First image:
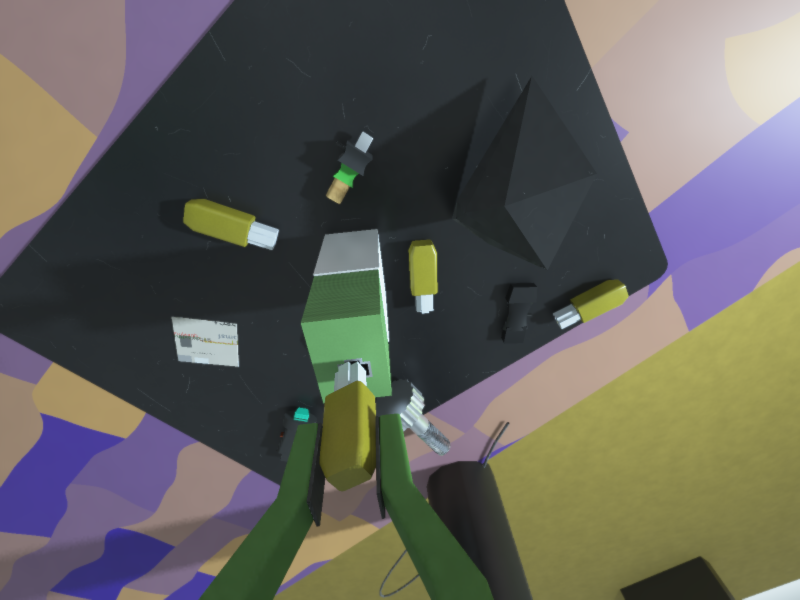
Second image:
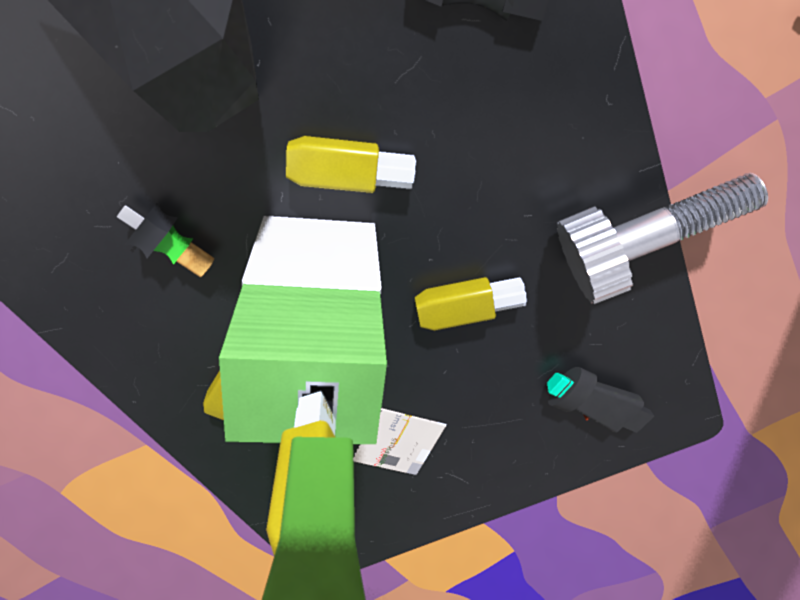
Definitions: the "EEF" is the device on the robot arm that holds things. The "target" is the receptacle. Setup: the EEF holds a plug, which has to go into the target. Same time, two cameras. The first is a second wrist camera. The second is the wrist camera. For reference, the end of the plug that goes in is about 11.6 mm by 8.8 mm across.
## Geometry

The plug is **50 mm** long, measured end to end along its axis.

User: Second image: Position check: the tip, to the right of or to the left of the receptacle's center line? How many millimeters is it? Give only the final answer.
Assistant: 1 mm left
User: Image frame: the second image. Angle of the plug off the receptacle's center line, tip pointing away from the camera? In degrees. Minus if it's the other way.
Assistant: 2
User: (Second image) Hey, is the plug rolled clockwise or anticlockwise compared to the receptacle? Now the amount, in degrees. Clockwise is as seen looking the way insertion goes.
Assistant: 24 deg anticlockwise
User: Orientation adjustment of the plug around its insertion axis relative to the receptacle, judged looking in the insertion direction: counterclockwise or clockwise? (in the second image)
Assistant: clockwise
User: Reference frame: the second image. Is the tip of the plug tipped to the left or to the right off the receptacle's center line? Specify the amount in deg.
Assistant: 1 deg right
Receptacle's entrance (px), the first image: (355,370)
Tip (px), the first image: (350,371)
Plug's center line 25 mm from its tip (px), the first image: (350,416)
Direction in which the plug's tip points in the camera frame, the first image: [-0.11, -0.51, 0.86]
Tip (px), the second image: (317,408)
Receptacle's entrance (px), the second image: (321,400)
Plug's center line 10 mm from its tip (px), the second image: (315,432)
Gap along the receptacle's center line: 1 mm
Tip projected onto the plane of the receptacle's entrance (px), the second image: (318,405)
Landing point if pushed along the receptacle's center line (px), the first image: (350,369)
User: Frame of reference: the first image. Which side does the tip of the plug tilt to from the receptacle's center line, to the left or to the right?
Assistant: Left
